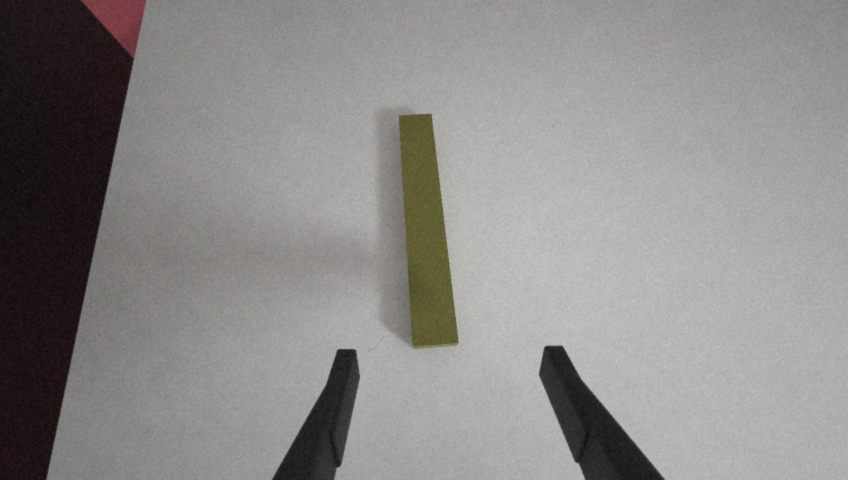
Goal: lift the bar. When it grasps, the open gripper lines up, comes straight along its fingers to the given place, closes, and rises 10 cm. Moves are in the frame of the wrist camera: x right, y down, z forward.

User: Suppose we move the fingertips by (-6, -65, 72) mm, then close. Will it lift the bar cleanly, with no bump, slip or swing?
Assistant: Yes
